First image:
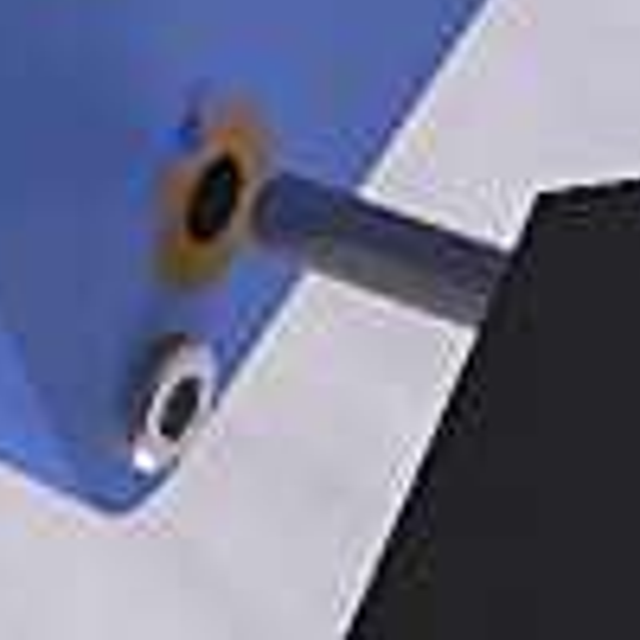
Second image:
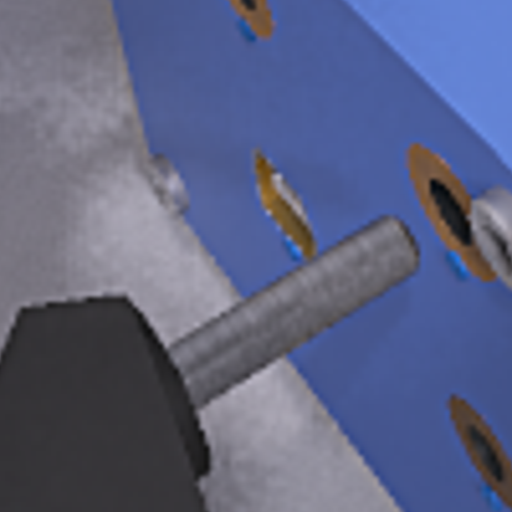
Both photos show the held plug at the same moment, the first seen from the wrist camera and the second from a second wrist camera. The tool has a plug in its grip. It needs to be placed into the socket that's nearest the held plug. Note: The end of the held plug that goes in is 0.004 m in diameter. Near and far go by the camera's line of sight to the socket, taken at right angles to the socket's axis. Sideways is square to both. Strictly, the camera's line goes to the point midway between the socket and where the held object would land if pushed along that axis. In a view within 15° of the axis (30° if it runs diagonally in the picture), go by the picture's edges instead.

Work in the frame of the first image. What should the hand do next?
It's lined up and straight, so push it straight in.
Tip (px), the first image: (265, 209)
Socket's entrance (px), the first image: (214, 199)
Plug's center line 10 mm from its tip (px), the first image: (421, 264)
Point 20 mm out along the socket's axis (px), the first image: (524, 323)
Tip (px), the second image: (407, 238)
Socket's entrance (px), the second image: (451, 212)
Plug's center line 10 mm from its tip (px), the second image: (278, 318)
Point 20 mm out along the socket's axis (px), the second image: (195, 381)
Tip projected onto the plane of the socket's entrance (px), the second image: (448, 211)
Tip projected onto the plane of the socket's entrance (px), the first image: (216, 189)
